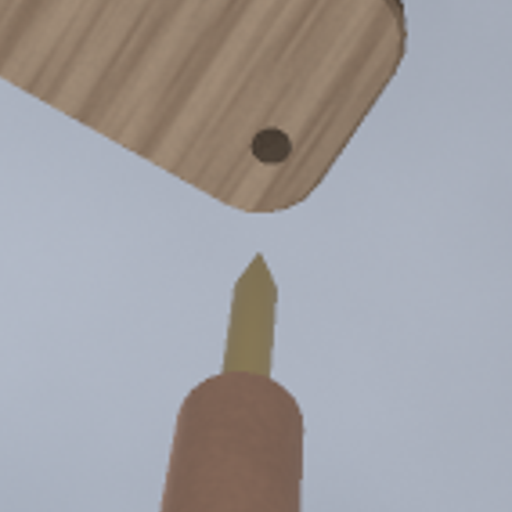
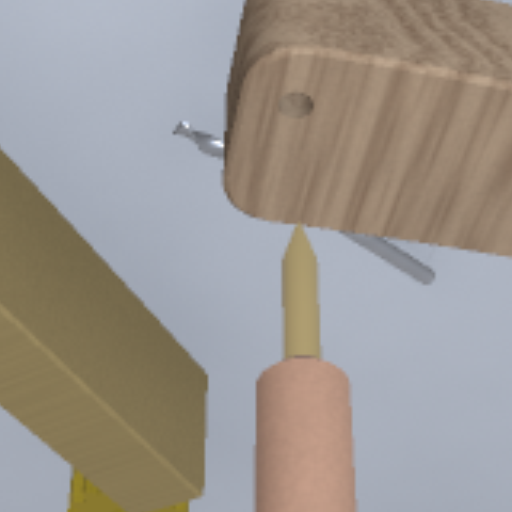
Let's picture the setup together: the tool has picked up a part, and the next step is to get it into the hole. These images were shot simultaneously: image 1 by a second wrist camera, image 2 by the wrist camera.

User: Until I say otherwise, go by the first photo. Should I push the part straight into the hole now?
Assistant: Yes. It's lined up and straight, so slide it straight in.
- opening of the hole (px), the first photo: (271, 146)
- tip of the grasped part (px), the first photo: (259, 256)
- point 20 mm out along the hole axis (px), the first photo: (260, 241)
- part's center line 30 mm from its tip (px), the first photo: (233, 482)
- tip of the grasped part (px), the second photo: (298, 224)
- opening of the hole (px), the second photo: (295, 105)
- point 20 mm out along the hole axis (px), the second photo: (298, 208)
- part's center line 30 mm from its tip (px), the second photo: (303, 433)
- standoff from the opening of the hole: 22.7 mm
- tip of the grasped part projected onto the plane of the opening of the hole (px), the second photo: (295, 105)
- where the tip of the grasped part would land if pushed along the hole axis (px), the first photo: (271, 146)
